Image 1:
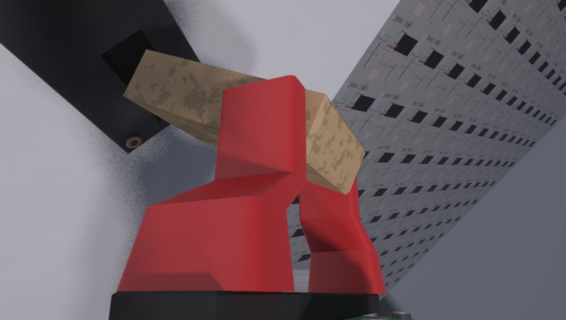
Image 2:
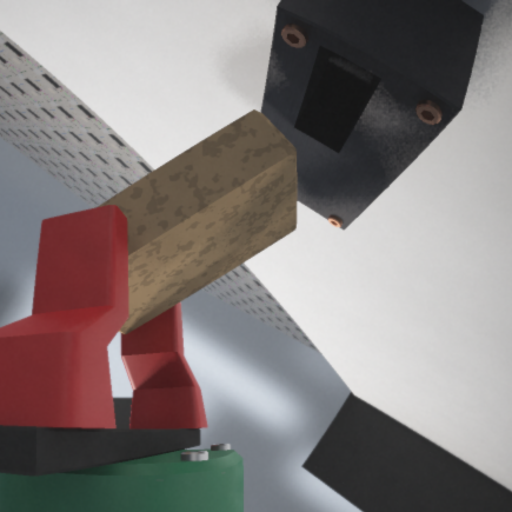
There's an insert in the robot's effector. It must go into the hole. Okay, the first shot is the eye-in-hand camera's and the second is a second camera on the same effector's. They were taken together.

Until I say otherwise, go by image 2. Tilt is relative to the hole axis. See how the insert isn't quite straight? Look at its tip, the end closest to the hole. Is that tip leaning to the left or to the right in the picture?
Right
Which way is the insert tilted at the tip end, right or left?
Right
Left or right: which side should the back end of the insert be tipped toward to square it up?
Right
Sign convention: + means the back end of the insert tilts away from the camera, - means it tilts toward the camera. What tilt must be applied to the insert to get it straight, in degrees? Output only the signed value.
-6.1
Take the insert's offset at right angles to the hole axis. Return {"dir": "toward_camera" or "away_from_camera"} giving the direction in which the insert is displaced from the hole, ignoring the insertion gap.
{"dir": "away_from_camera"}
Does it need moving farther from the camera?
No.
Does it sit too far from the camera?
Yes.
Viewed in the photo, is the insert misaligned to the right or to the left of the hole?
Left
